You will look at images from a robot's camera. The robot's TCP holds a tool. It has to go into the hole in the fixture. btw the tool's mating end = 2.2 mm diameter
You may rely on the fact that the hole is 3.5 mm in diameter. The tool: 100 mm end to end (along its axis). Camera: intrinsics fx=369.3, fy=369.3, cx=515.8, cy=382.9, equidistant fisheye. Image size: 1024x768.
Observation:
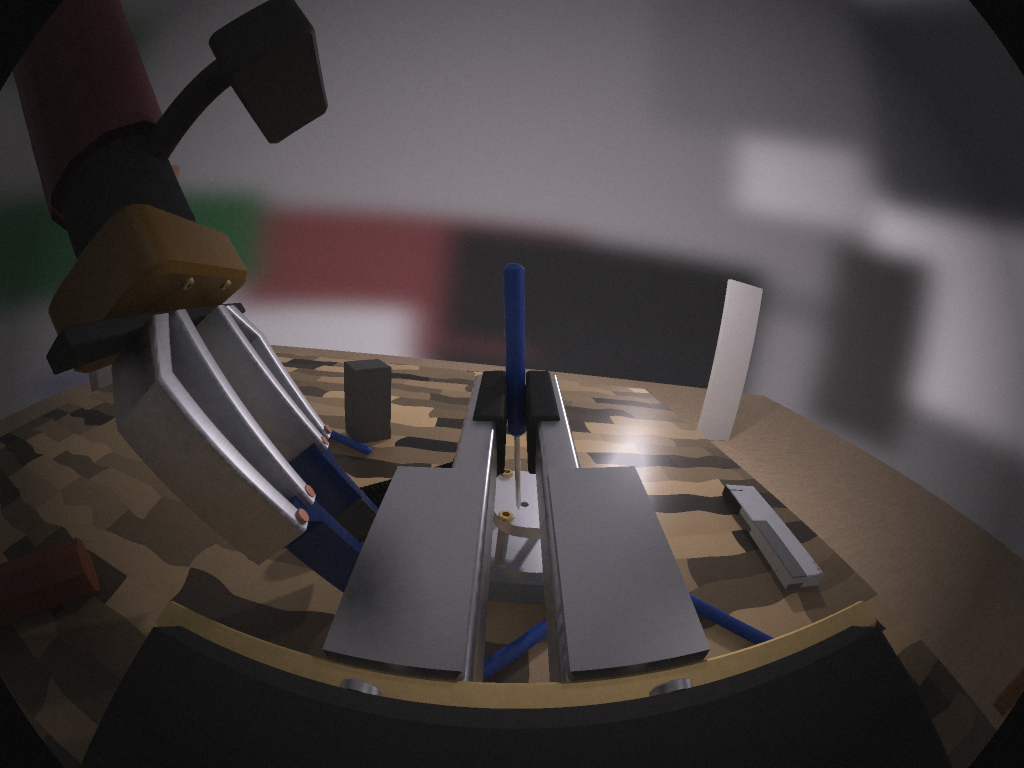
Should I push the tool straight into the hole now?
Not yet. Tilt the tool's tail end 7° right and 7° farther from the camera, pivoting on its tip. Move the tool 0.0022 m right and 0.0076 m farther from the camera. Then push it straight in.
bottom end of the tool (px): [518, 510]
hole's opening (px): [524, 504]
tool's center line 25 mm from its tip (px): [517, 462]
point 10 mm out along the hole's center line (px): [527, 485]
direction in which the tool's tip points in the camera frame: [0.02, 0.93, 0.37]
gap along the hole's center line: 0.0016 m
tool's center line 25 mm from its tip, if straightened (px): [526, 459]
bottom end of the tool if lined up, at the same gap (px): [524, 501]
